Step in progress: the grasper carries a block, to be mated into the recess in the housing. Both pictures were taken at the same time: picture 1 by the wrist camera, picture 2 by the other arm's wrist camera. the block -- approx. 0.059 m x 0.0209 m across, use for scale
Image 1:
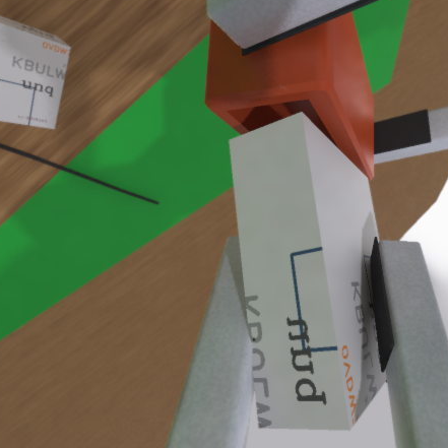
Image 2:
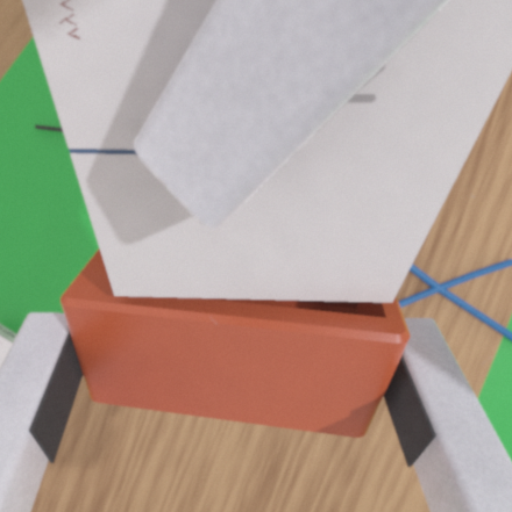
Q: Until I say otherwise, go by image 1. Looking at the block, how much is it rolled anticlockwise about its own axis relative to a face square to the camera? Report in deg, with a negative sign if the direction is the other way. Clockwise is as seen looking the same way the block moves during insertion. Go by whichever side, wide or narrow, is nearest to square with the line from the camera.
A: +20.9
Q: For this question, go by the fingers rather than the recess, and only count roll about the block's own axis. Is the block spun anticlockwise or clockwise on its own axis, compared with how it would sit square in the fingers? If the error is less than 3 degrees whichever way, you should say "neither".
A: anticlockwise
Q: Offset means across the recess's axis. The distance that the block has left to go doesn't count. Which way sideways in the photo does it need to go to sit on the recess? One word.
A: left
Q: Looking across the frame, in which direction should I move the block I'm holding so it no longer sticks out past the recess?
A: To the left.
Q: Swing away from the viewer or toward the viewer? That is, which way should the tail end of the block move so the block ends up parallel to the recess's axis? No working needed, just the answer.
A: away
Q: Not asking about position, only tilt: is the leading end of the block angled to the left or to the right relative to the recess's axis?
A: left
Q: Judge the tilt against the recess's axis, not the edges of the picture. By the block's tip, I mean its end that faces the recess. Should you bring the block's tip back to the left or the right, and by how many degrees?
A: The right, 9.8°
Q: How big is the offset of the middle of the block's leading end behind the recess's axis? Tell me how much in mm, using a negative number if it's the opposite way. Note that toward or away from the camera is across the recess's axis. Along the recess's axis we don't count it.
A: -1.0
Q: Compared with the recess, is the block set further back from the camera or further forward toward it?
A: Further forward
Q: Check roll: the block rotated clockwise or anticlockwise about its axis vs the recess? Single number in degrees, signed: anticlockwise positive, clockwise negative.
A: +6.7
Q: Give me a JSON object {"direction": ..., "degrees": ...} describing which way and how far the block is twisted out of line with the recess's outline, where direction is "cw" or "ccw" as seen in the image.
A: {"direction": "ccw", "degrees": 6.7}
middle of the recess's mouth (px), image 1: (305, 150)
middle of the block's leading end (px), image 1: (312, 163)
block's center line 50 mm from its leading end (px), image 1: (337, 321)
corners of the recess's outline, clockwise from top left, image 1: (225, 110), (308, 99), (354, 174), (303, 178)
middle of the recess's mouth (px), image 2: (250, 275)
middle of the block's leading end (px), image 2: (251, 265)
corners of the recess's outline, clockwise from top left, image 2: (144, 242), (370, 263), (386, 317), (115, 289)
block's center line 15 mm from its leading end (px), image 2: (256, 210)
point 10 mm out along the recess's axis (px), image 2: (254, 239)
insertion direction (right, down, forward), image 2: [-0.03, 0.78, 0.63]
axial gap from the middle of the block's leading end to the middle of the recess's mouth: 4.6 mm
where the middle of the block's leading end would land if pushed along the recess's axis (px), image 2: (250, 282)
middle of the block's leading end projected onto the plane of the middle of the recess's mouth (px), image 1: (313, 149)
